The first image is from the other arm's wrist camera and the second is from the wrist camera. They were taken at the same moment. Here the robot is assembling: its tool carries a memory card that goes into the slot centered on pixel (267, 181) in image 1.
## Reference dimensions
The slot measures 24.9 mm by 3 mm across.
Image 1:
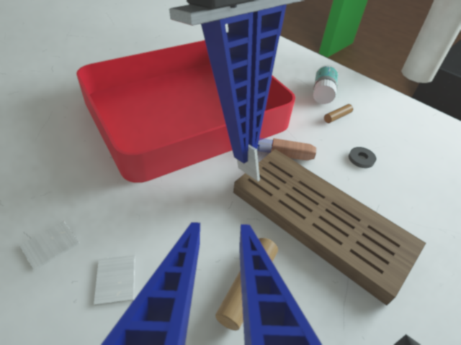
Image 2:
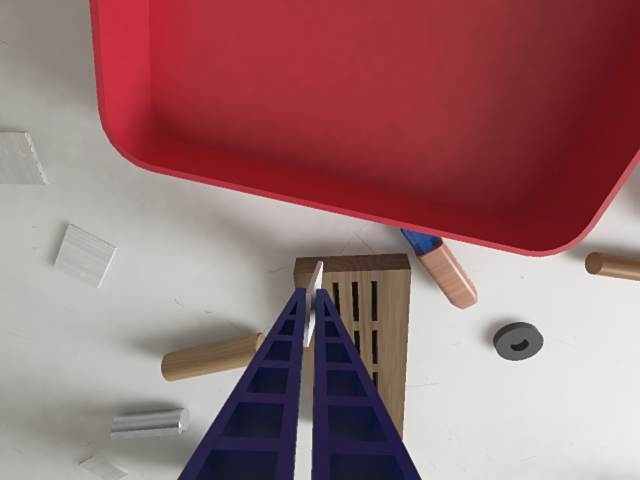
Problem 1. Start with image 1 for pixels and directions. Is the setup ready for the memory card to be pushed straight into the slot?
Not yet. Swing the memory card's back end 11.9 degrees right and 2.4 degrees to the near side, pivoting on its leading end. Turn it 7.6 degrees counterclockwise, as seen from its back end. Move the memory card 15.7 mm right and 0.8 mm to the near side. Then slide it straight in.

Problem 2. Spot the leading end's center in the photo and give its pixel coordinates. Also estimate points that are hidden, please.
(248, 174)

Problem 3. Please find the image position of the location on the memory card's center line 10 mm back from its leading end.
(247, 165)

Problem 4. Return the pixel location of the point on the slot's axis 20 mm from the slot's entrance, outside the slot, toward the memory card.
(270, 164)

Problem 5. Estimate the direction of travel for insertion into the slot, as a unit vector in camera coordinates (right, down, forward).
[-0.07, 0.68, 0.73]

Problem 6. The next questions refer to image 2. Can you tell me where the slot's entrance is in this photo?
(336, 302)

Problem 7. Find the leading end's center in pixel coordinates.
(319, 284)

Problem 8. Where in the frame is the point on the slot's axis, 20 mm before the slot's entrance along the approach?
(336, 331)

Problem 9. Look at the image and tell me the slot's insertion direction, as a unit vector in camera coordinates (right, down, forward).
[0.05, -0.48, 0.88]

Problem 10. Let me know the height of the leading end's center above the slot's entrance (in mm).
3.3

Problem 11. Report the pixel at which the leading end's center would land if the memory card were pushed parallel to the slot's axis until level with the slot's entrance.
(319, 280)

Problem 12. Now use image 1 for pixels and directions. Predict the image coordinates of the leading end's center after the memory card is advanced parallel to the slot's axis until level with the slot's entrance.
(248, 176)

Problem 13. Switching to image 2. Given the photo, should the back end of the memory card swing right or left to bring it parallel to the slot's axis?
Right

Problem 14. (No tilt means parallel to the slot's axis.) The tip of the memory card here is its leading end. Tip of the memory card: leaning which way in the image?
Right
